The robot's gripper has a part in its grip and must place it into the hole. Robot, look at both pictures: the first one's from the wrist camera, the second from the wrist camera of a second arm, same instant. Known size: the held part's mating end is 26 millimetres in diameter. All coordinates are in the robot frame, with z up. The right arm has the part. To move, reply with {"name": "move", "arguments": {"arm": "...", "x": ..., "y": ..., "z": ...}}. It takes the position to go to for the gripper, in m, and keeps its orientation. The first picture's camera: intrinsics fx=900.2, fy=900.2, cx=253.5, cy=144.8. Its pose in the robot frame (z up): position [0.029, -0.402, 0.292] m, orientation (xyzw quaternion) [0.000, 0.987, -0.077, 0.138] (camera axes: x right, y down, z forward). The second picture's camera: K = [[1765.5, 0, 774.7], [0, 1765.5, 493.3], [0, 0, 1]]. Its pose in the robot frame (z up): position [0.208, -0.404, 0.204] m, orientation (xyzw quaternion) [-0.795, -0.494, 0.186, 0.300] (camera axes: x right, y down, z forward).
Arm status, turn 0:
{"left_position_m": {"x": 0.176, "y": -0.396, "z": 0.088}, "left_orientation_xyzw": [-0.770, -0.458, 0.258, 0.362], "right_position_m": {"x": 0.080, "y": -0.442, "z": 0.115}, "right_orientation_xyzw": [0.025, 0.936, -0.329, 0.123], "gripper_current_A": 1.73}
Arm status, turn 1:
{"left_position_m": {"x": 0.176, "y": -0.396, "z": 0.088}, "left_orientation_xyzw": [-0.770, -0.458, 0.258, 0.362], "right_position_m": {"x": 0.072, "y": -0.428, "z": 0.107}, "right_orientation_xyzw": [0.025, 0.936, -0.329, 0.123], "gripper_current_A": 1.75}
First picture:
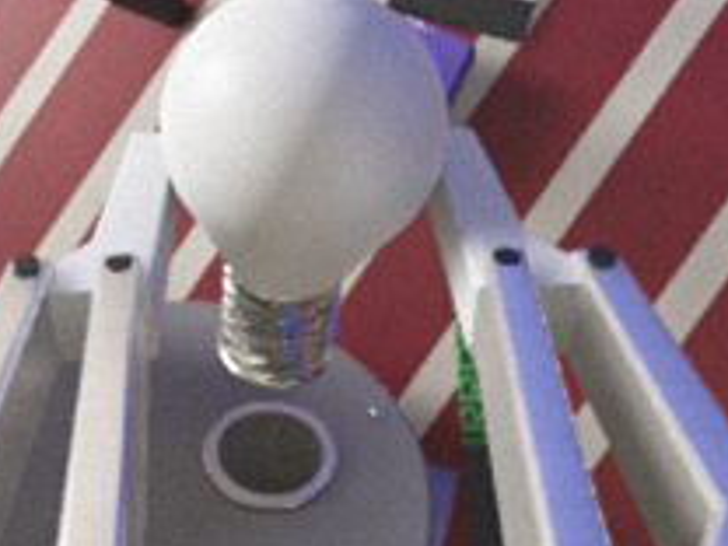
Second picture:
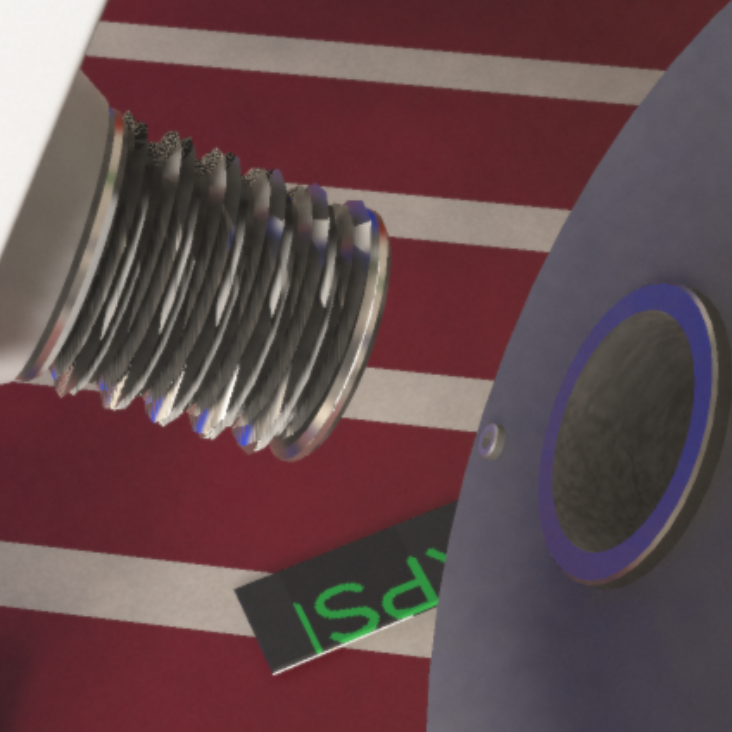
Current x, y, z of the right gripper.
{"x": 0.072, "y": -0.428, "z": 0.107}
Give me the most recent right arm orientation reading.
[0.025, 0.936, -0.329, 0.123]
